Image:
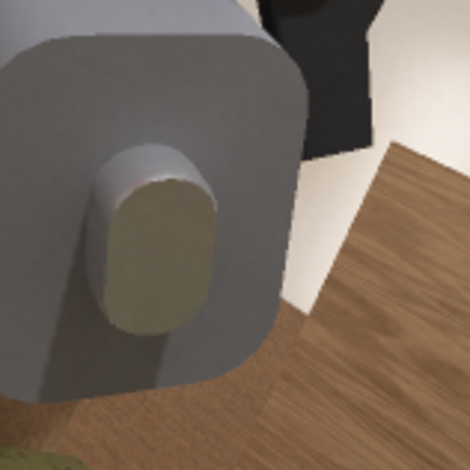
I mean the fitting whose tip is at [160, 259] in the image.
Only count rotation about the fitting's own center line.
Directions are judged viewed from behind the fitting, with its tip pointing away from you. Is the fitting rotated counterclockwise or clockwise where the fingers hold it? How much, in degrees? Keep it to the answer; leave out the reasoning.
14.8° counterclockwise
